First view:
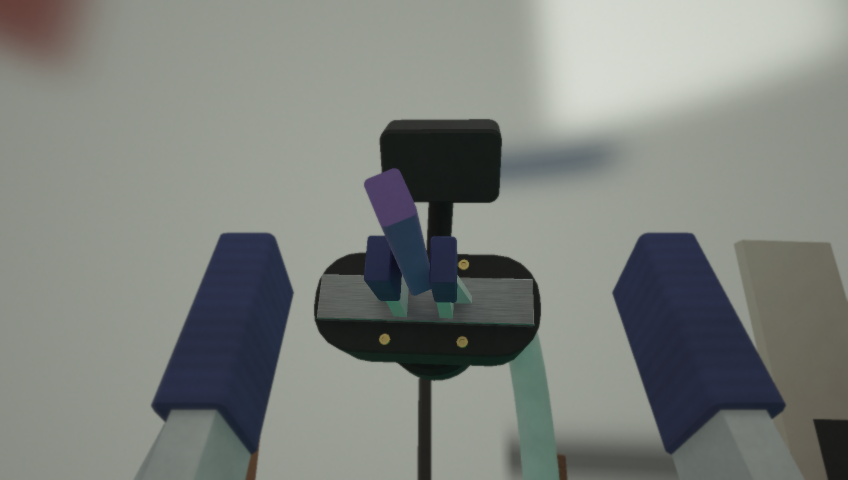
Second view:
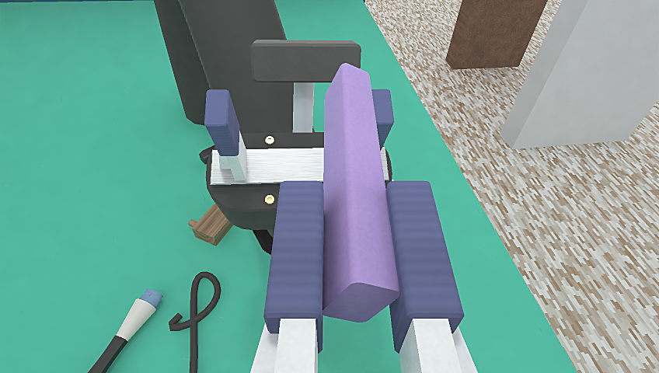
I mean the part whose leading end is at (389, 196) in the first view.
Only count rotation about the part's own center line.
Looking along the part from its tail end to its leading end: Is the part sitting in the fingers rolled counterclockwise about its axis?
No

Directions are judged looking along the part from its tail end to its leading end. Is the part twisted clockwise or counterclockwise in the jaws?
Clockwise

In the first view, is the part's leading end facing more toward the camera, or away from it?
Toward
